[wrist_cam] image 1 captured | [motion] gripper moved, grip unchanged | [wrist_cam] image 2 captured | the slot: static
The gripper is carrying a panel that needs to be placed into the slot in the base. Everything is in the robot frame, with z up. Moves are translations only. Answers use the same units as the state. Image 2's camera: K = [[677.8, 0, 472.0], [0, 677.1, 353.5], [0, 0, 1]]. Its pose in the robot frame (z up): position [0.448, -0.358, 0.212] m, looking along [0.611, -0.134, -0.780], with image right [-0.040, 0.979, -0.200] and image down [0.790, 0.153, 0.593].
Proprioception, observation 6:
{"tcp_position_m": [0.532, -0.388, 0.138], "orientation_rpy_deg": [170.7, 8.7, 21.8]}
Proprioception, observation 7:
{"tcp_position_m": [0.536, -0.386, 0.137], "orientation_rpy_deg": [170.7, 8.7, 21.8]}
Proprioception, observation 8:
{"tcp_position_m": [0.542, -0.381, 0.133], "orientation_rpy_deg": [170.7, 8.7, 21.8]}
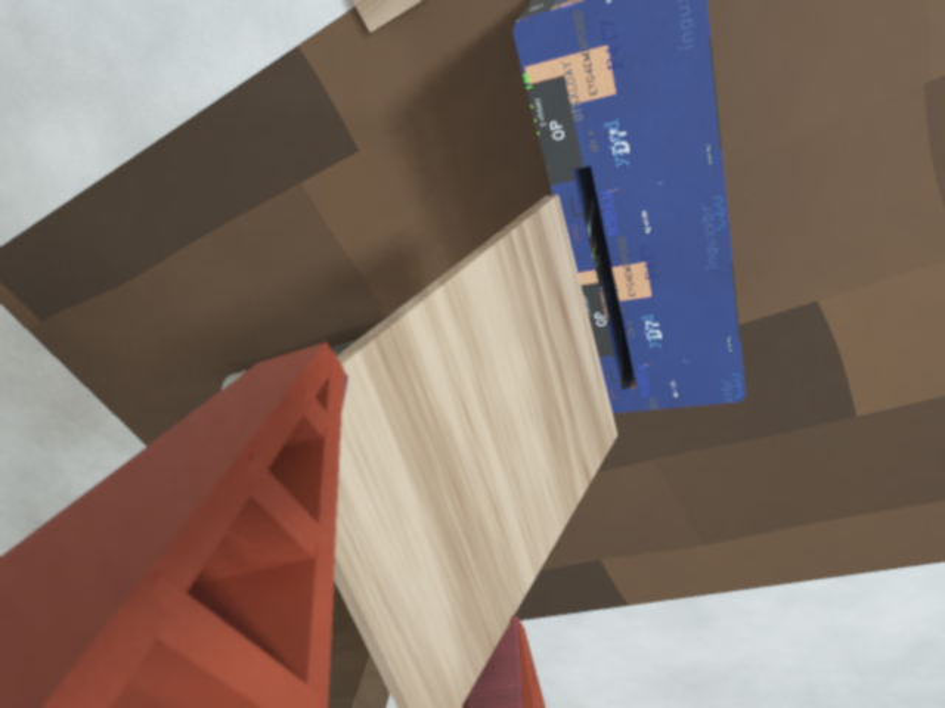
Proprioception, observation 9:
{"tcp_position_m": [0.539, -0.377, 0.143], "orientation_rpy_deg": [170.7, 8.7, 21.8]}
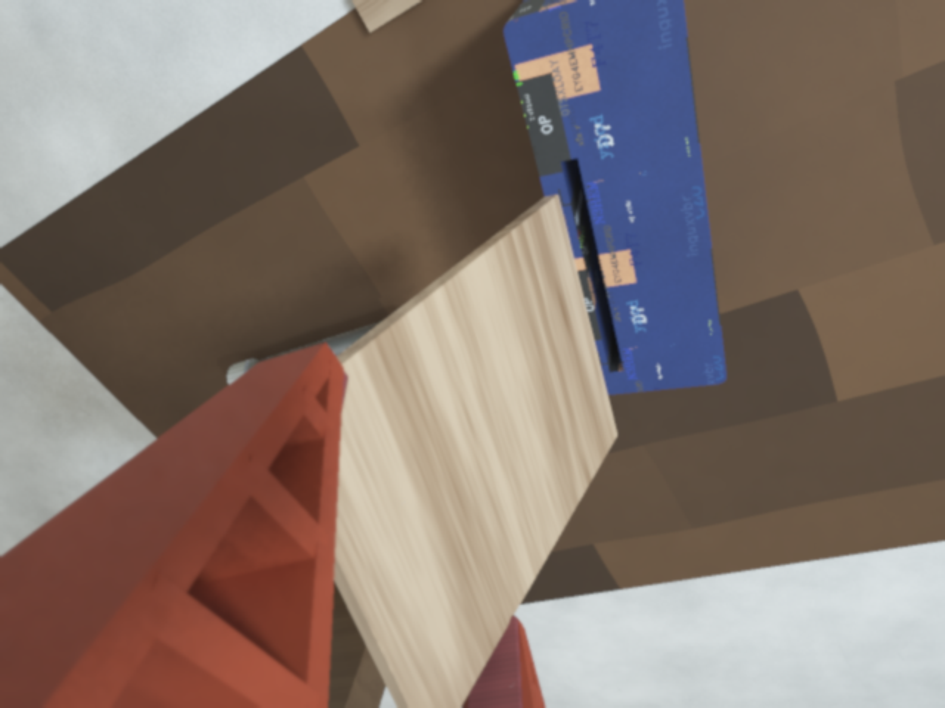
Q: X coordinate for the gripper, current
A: 0.539

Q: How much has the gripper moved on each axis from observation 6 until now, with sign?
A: [0.007, 0.011, 0.005]
